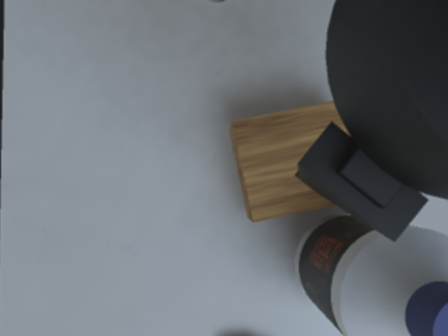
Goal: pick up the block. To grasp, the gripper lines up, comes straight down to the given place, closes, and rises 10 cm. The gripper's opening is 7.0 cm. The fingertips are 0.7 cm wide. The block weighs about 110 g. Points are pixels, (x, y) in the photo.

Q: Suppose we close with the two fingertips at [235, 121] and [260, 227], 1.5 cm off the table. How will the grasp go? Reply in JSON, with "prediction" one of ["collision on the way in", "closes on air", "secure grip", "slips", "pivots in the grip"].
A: {"prediction": "secure grip"}
